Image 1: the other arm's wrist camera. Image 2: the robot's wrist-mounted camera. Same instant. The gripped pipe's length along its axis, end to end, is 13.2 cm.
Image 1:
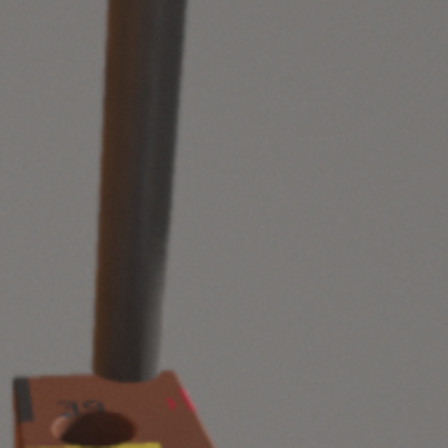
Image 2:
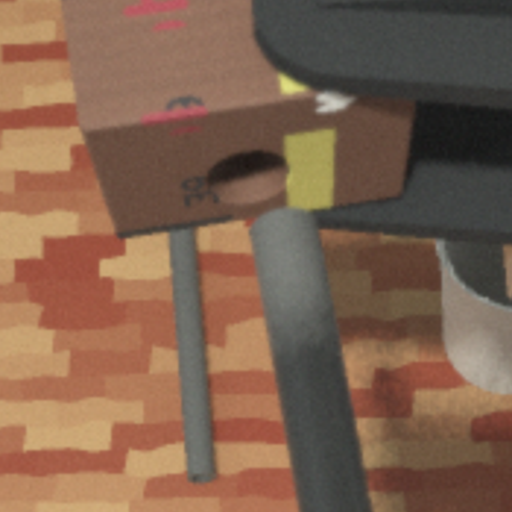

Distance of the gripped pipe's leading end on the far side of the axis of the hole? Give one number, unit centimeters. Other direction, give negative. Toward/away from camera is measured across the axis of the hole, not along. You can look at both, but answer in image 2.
-0.4

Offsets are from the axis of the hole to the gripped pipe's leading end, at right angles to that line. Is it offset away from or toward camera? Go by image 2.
Toward

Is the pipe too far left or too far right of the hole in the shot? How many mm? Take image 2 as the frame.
Right, 4 mm

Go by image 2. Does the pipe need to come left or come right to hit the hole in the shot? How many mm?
Left, 4 mm

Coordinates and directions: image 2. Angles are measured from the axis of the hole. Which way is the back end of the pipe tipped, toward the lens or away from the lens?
Toward the lens

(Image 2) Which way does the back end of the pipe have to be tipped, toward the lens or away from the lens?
Away from the lens
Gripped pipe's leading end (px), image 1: (125, 369)
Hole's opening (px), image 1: (95, 428)
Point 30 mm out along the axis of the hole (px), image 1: (97, 228)
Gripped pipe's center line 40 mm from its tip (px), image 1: (143, 67)
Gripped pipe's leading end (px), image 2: (283, 228)
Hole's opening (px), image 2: (248, 178)
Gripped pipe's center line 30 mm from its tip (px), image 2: (321, 431)
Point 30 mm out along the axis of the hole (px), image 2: (283, 374)
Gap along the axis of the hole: 1.1 cm
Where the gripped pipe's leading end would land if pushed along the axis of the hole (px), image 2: (270, 158)
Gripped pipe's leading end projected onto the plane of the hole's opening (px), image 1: (123, 437)

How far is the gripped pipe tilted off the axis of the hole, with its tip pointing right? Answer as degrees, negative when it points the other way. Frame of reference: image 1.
-2

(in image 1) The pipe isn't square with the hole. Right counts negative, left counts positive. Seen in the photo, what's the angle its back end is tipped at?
-2°
